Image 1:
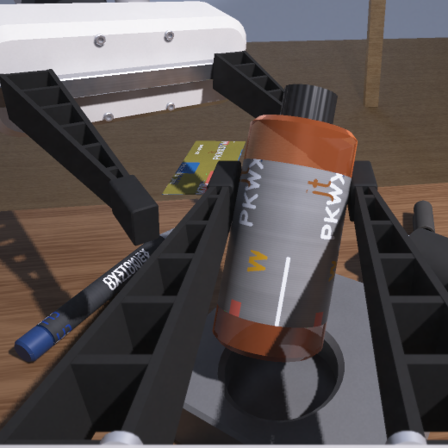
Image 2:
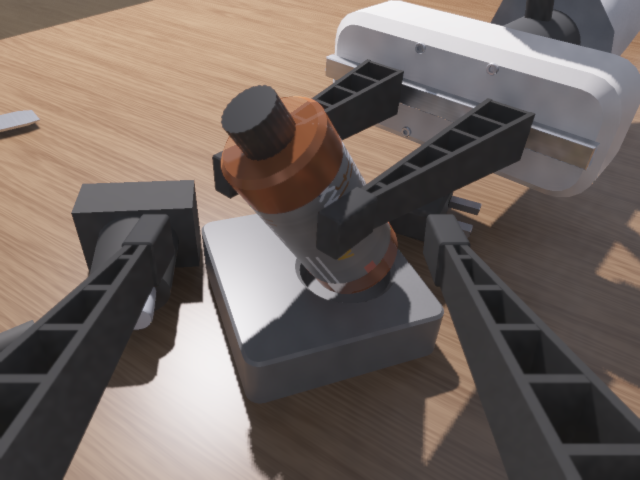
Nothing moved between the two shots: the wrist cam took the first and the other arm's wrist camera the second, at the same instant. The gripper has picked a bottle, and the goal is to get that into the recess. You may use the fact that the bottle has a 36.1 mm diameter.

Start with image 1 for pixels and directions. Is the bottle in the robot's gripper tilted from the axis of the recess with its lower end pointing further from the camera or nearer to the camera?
nearer
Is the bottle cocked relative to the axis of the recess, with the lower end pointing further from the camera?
no
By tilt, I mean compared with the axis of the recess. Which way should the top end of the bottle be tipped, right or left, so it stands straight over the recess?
It should be tipped left.
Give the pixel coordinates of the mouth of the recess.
[281, 363]
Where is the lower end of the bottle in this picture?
[266, 342]
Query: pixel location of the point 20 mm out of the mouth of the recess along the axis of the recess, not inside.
[279, 318]
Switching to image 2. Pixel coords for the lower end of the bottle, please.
[355, 255]
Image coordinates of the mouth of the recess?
[345, 266]
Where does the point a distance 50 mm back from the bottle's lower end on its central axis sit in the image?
[300, 180]
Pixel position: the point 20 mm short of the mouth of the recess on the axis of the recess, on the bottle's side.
[349, 228]
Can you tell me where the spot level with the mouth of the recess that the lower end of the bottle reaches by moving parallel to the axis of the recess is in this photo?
[353, 272]
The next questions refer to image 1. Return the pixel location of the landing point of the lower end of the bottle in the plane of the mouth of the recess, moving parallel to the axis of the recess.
[268, 362]
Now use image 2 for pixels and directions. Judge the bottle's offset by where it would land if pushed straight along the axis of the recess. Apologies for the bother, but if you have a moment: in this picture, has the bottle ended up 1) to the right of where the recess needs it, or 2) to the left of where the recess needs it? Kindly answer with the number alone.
1
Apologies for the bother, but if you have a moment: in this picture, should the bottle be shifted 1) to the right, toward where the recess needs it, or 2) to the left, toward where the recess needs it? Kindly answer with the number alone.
2
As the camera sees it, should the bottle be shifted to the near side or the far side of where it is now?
the far side
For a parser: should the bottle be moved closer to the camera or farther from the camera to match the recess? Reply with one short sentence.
It should be moved farther from the camera.
